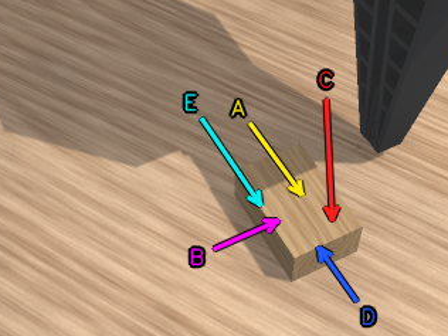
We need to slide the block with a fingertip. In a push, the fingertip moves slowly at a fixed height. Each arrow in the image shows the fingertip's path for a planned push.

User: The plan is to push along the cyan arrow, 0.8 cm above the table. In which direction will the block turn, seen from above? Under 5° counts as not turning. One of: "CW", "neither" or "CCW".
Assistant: CCW

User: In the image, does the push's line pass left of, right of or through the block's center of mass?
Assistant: Left of it
